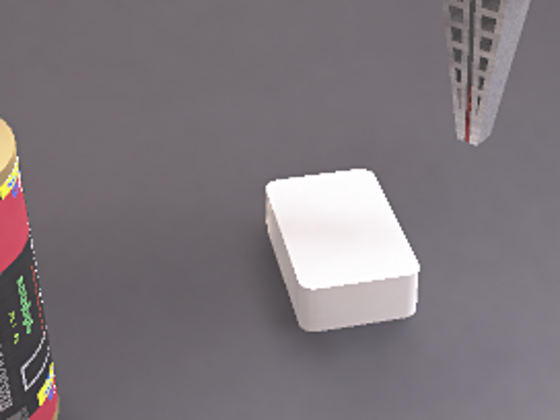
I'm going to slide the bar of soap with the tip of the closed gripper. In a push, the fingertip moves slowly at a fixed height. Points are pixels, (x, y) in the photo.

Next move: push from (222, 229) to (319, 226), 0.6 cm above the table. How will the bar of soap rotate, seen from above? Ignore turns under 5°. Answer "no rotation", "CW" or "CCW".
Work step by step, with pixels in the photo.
In the photo, it goes mostly right.
The center of mass is at (338, 245). Projected to the push's height, it's at (338, 256).
The push's line passes above the center of mass.
Pushing right, above the center of mass, turns it clockwise.
Answer: CW
